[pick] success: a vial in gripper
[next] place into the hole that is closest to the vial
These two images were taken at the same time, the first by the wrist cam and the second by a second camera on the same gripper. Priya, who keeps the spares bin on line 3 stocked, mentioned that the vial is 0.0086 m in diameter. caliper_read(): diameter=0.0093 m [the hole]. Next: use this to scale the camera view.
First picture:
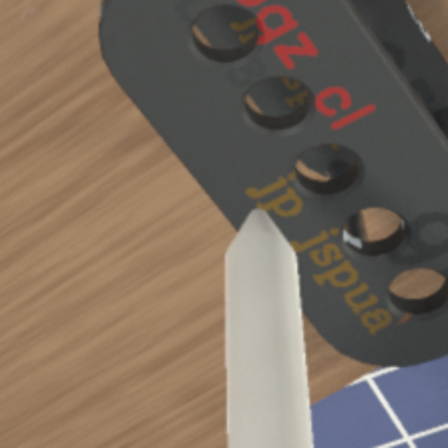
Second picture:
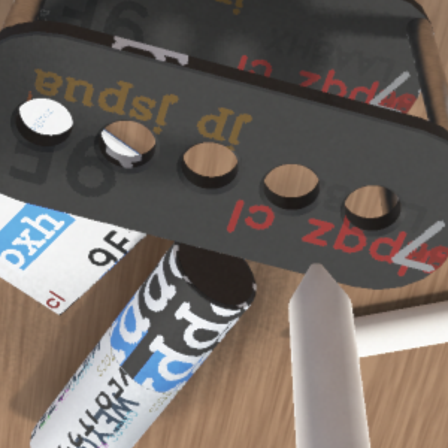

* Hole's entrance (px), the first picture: (278, 106)
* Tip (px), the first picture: (258, 215)
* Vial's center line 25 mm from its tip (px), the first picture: (266, 380)
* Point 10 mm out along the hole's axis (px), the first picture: (284, 152)
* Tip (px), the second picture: (316, 269)
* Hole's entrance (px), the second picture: (291, 190)
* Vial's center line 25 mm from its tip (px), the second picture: (329, 411)
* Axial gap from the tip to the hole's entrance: 21.6 mm
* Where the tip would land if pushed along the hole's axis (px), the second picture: (310, 173)
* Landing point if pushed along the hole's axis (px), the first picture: (247, 110)
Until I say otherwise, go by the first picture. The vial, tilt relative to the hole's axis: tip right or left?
Right
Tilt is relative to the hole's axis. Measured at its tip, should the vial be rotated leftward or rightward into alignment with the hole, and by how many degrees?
Leftward, 2°
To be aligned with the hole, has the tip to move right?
Yes
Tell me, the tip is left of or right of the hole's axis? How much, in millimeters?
Left, 4.4 mm
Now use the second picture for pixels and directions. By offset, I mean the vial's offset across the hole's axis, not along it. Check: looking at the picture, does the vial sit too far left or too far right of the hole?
Too far right
